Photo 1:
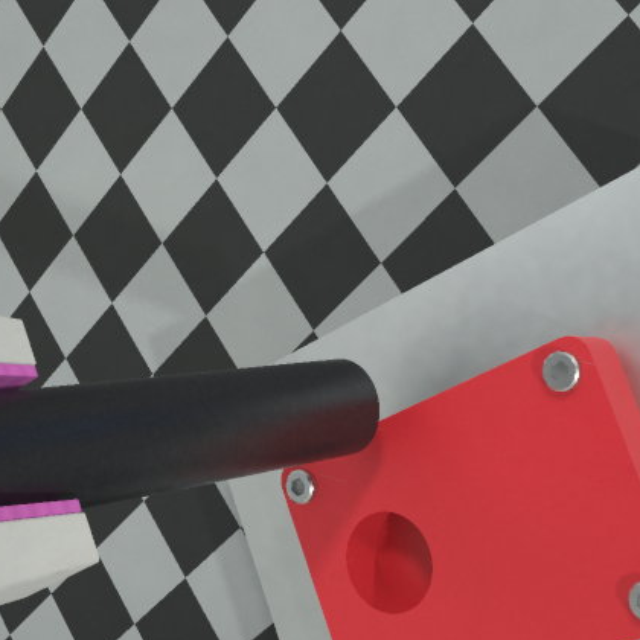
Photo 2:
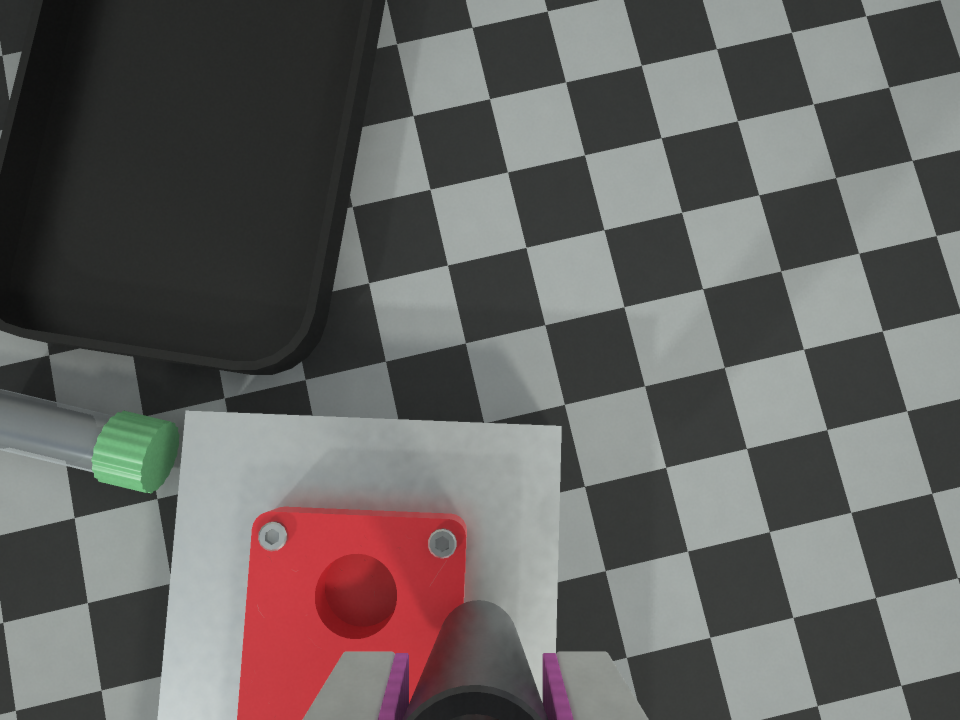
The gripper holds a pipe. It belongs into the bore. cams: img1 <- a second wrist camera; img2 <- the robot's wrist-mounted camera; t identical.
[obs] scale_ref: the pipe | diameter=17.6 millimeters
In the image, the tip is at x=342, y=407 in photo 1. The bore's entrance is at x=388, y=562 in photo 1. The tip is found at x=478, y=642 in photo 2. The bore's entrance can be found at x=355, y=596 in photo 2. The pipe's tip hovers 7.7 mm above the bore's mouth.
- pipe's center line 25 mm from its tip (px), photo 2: x=477, y=663
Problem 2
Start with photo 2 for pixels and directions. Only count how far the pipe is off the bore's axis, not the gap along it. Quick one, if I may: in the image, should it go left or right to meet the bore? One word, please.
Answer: left
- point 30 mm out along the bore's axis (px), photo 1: x=287, y=593
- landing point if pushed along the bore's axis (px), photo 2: x=478, y=632
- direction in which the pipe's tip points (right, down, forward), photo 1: [0.64, -0.11, 0.76]
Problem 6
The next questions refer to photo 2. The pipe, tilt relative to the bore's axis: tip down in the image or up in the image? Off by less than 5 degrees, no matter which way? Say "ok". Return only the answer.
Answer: down
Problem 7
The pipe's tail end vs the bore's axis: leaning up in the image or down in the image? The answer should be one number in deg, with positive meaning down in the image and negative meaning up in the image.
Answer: -8
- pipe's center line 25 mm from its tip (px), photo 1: x=239, y=422
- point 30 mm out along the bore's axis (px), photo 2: x=328, y=632
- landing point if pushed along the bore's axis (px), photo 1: x=366, y=405
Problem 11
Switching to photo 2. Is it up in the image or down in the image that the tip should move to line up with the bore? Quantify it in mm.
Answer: 8.1 mm up
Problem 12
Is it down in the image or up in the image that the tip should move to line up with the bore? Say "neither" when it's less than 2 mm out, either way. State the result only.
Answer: up
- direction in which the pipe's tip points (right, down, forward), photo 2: [0.01, 0.25, 0.97]
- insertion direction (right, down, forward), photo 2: [0.00, 0.12, 0.99]
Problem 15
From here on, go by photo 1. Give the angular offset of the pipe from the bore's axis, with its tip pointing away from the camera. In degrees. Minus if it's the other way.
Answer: -7
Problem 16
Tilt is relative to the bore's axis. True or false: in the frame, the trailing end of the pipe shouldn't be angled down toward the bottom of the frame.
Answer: True
